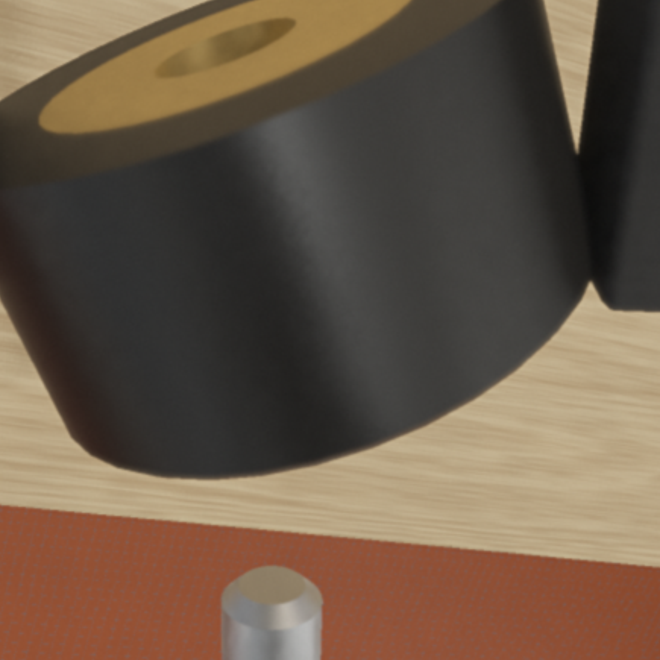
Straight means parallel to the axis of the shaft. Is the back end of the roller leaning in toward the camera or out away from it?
toward
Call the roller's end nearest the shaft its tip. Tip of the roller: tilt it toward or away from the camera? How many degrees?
Toward, 8°
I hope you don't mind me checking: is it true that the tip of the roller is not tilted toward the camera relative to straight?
Yes
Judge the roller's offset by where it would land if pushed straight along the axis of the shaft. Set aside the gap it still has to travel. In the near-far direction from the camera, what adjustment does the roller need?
Move it nearer the camera.
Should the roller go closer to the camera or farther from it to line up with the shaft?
Closer
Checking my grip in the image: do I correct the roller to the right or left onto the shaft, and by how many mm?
Left, 3.5 mm
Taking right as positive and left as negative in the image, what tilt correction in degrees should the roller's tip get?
-19°
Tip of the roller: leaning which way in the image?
Right
